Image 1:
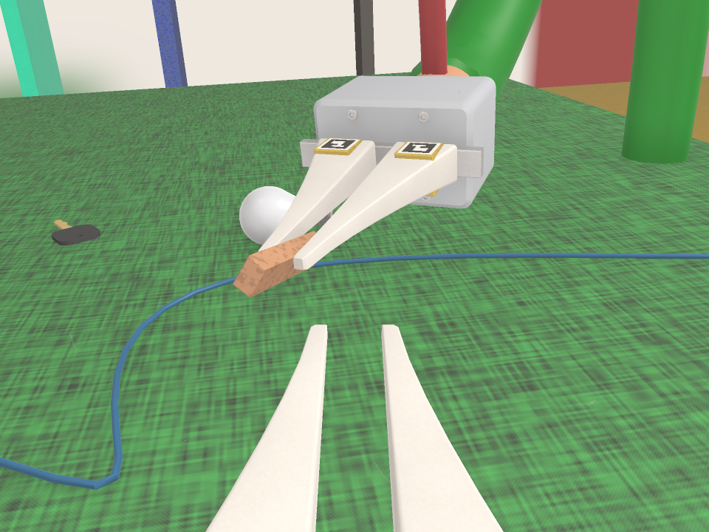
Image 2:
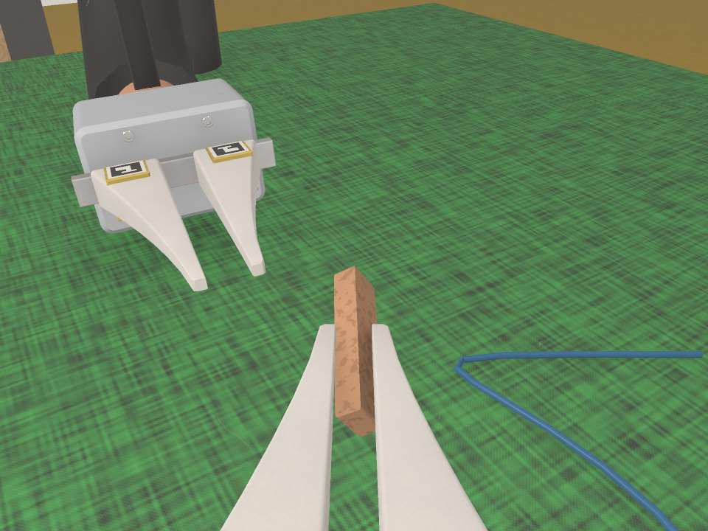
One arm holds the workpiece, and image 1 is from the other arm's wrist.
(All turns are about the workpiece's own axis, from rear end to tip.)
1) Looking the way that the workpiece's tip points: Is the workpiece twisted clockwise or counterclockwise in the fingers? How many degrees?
31° counterclockwise
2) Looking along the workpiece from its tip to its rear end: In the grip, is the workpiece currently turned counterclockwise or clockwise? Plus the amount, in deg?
31° clockwise
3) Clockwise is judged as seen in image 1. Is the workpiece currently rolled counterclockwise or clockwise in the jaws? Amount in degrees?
31° clockwise
